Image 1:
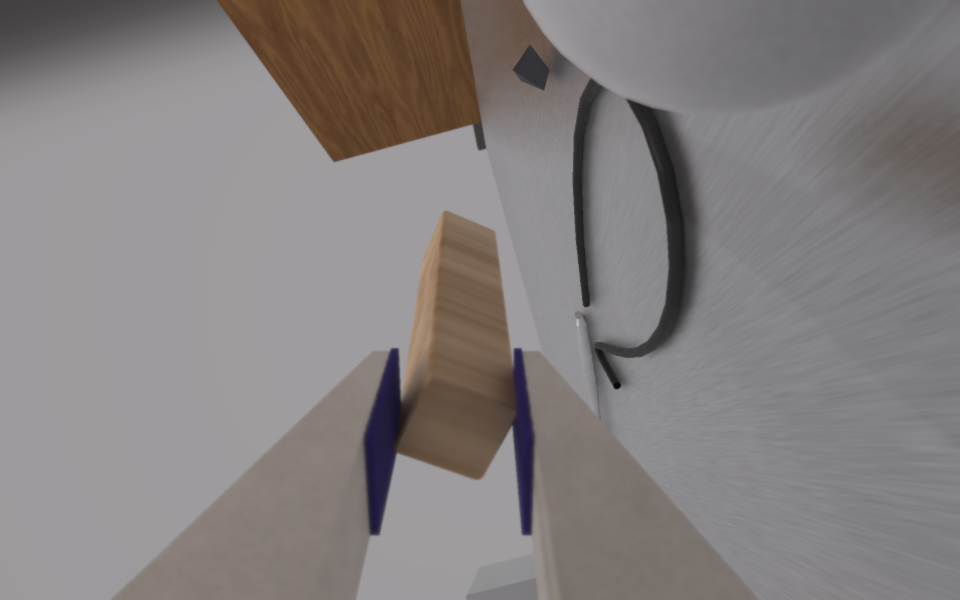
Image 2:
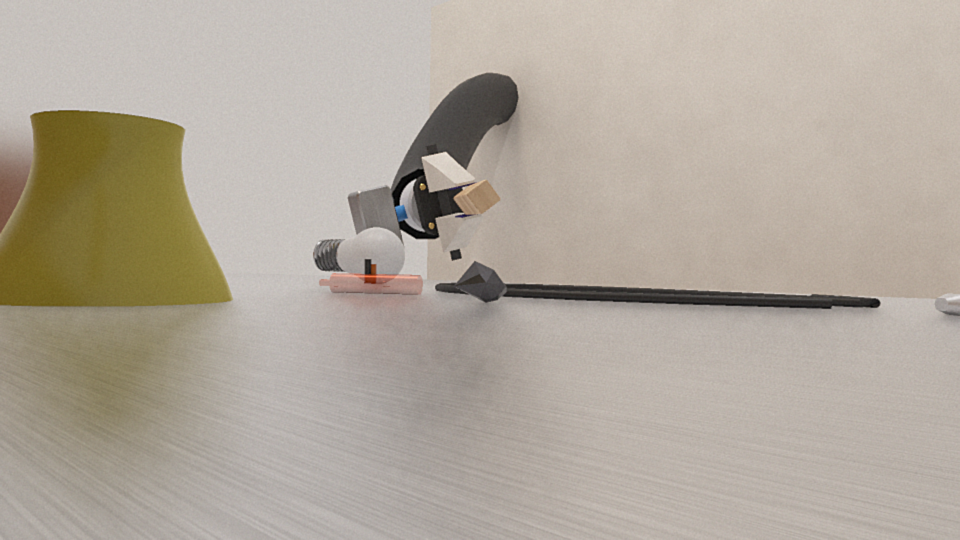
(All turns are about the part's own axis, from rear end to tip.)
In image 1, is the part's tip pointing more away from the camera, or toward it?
away
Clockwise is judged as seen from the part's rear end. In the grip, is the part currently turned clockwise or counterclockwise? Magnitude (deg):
24 degrees clockwise
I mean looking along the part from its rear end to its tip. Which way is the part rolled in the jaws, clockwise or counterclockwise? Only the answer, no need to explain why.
clockwise
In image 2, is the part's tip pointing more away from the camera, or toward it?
toward
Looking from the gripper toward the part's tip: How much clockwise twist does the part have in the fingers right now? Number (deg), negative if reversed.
24
